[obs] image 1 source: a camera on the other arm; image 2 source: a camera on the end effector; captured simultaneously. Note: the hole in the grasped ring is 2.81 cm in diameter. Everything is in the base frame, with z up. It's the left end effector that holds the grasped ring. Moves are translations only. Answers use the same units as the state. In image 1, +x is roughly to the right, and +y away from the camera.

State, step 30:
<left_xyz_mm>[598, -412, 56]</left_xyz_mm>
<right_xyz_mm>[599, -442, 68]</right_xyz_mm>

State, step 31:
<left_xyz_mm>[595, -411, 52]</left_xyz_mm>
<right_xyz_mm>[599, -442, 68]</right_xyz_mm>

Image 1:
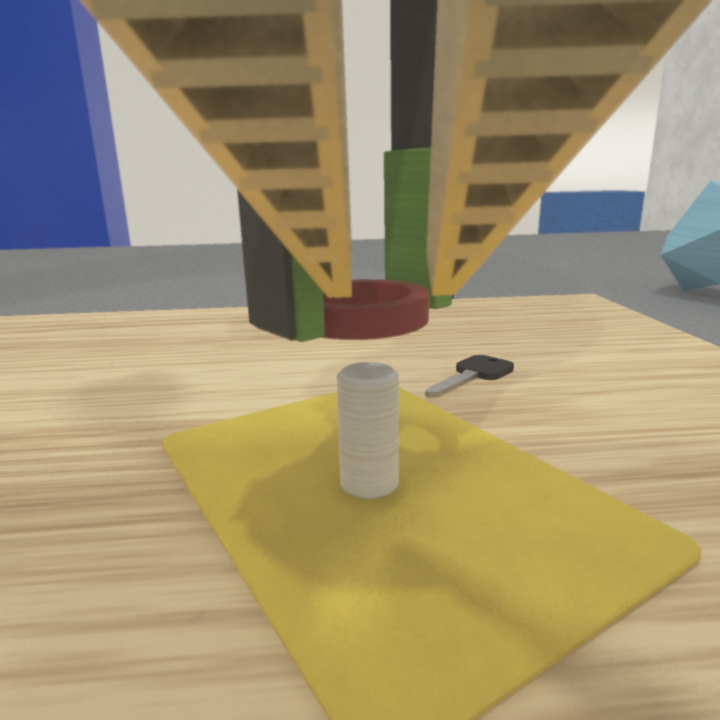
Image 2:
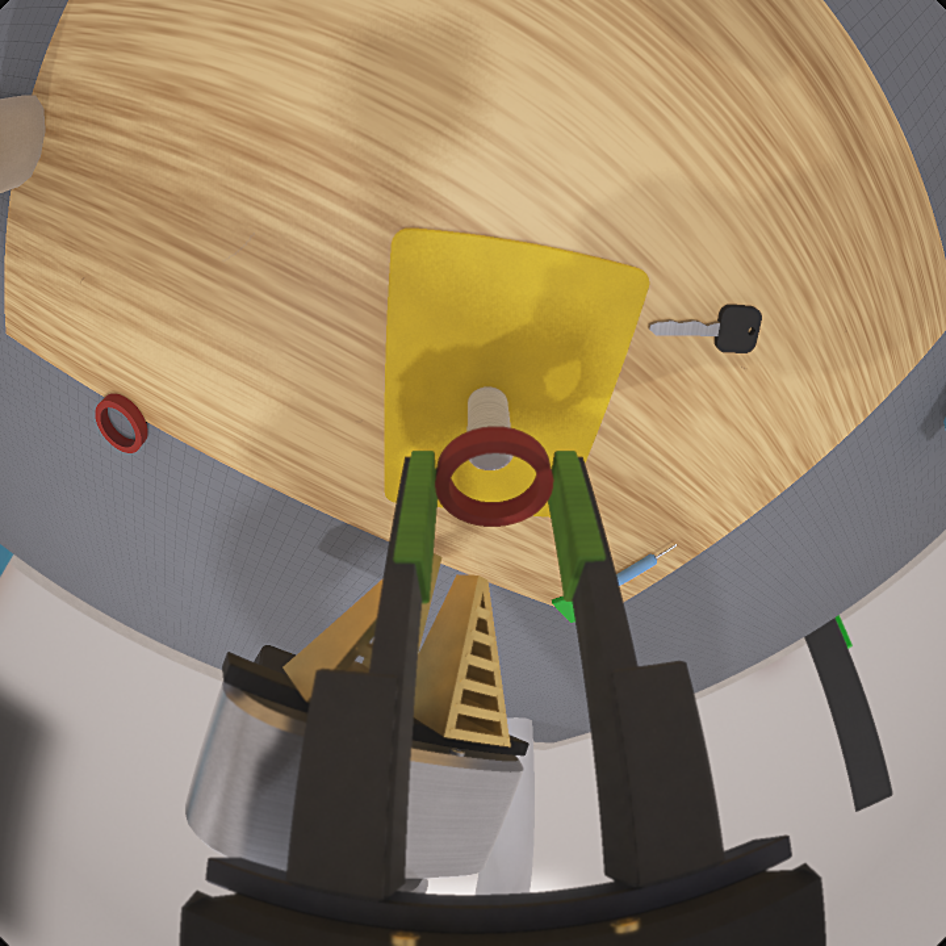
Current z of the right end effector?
68 mm
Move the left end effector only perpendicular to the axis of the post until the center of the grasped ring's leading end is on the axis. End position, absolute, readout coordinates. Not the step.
[597, -414, 52]
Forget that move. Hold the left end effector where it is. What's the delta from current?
[0, 0, 0]
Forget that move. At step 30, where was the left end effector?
[598, -412, 56]
